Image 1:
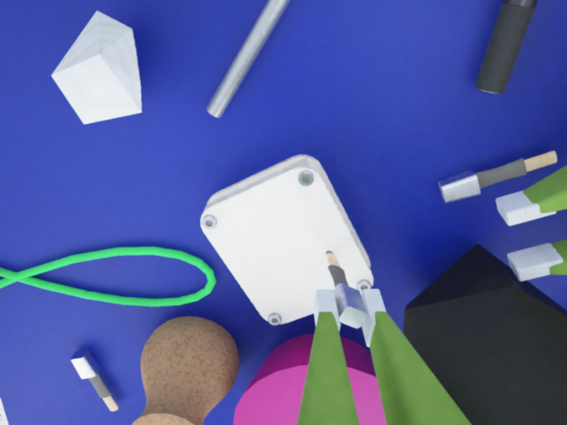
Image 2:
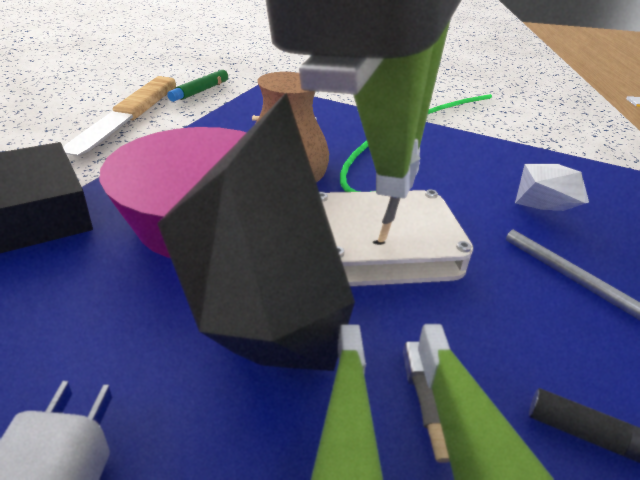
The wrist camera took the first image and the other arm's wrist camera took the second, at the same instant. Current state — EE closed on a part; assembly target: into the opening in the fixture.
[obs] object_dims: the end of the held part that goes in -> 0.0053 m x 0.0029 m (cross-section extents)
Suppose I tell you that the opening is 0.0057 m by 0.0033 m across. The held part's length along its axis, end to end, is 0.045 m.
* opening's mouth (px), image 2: (379, 242)
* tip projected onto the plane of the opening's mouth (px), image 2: (381, 243)
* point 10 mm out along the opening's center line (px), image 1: (331, 269)
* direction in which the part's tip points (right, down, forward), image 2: [-0.14, 0.70, 0.70]
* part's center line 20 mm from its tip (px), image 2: (393, 205)
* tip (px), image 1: (331, 256)
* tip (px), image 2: (382, 239)
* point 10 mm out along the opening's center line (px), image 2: (382, 224)

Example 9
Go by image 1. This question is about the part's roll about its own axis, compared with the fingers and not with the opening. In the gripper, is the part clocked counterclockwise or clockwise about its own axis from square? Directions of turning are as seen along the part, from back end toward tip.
clockwise
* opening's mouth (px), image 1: (330, 255)
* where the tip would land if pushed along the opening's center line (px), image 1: (331, 253)

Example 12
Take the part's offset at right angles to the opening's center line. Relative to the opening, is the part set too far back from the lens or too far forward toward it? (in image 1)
Too far forward toward the lens, 1 mm.

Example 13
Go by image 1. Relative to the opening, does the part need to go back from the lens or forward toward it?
Back from the lens, 1 mm.

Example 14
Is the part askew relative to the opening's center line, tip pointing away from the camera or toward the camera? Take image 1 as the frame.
away
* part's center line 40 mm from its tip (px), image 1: (350, 309)

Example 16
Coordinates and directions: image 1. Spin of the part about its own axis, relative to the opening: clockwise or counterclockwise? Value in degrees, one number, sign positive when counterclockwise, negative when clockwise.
36
